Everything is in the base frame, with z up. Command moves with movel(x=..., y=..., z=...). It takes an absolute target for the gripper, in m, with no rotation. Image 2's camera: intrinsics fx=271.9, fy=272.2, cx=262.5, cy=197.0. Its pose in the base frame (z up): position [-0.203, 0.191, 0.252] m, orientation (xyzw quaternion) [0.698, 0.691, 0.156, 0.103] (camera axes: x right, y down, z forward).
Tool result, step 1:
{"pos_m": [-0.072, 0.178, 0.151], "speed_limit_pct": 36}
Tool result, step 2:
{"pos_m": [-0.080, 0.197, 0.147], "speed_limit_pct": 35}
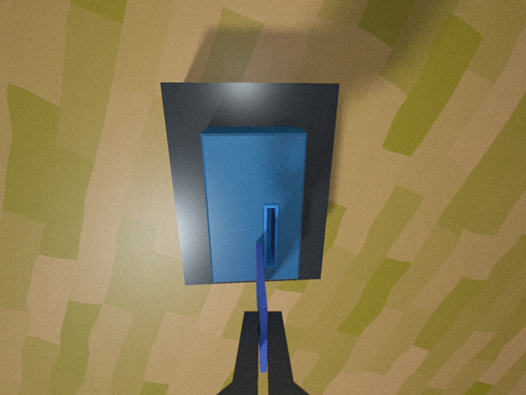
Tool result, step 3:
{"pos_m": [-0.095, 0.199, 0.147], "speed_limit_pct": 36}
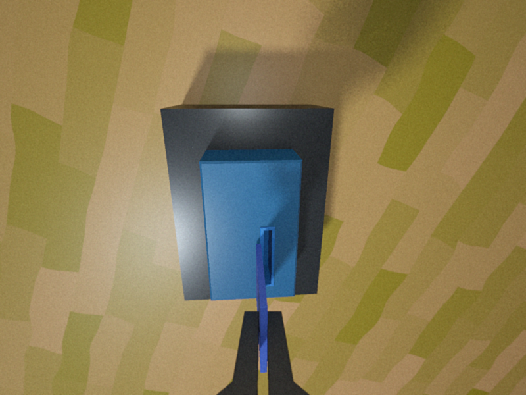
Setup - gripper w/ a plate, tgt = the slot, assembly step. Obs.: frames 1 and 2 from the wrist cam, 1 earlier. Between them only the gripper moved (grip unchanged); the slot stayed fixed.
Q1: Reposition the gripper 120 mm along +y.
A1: movel(x=-0.095, y=0.319, z=0.147)
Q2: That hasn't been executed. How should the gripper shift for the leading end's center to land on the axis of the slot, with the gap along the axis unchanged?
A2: movel(x=-0.103, y=0.205, z=0.147)
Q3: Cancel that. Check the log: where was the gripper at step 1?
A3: [-0.072, 0.178, 0.151]
